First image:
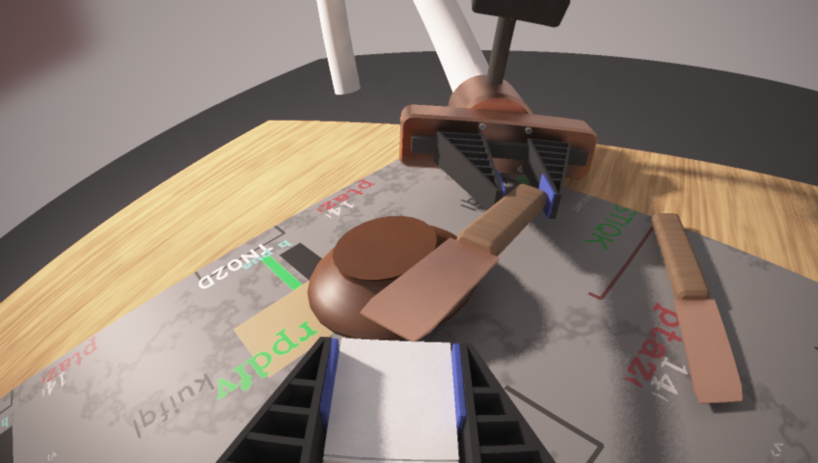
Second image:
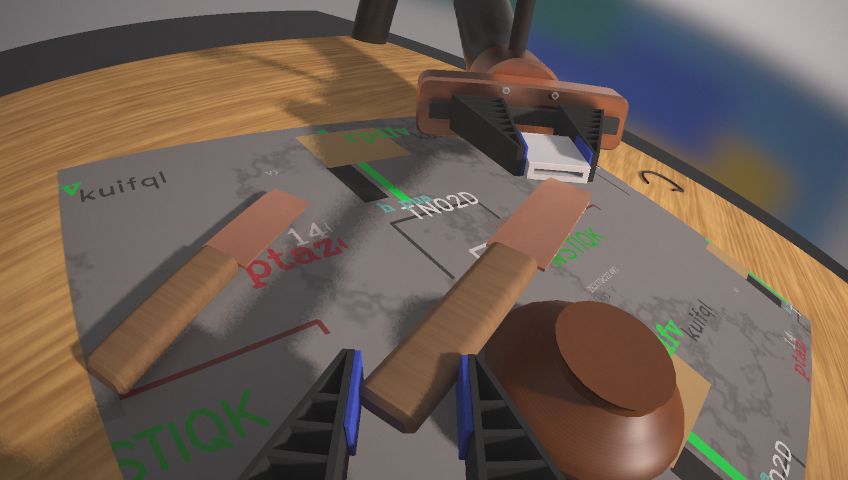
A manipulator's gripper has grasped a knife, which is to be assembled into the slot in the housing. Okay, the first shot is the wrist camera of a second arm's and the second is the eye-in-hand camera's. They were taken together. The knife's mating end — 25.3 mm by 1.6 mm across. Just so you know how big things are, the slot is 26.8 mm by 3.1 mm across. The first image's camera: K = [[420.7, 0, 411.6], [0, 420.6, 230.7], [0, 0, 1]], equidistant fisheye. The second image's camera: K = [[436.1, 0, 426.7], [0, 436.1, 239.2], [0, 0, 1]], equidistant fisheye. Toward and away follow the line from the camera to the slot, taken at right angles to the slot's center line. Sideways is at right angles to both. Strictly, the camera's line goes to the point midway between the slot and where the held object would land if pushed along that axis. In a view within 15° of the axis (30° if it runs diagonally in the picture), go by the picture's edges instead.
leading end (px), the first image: (385, 327)
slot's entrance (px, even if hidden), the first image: (395, 350)
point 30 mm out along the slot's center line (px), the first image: (398, 287)
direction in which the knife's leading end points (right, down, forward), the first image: [-0.56, 0.37, -0.74]
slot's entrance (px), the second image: (558, 173)
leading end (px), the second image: (570, 185)
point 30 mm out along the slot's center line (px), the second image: (575, 202)
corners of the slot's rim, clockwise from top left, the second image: (534, 168), (583, 172), (582, 177), (533, 173)
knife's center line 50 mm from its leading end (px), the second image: (531, 237)
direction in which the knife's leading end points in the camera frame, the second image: [0.57, -0.51, 0.64]
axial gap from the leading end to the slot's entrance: 11 mm
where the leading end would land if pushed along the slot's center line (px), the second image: (564, 175)
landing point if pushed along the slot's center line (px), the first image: (384, 351)

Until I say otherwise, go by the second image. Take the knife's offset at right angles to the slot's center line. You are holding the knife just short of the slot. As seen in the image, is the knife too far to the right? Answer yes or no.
Yes

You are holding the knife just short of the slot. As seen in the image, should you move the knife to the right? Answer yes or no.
No

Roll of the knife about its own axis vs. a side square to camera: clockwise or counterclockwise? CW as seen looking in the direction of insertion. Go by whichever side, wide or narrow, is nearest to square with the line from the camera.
counterclockwise

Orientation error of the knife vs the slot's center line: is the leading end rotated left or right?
right

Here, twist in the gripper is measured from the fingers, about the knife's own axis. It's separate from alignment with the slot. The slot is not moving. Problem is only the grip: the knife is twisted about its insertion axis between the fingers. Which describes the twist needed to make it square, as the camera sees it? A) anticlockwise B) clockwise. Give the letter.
B

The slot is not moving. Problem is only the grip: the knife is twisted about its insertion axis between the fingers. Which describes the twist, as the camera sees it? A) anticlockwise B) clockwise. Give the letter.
A

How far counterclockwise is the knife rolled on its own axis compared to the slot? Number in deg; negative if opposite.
0

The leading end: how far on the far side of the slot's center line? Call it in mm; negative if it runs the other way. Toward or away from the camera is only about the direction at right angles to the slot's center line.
+3

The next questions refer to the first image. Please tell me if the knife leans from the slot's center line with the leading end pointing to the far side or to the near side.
near side

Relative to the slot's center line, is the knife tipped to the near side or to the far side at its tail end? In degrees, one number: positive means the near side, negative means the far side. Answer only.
-5

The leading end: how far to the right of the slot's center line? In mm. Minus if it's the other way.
-4

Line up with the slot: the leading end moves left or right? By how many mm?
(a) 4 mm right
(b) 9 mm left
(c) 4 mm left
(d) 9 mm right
a
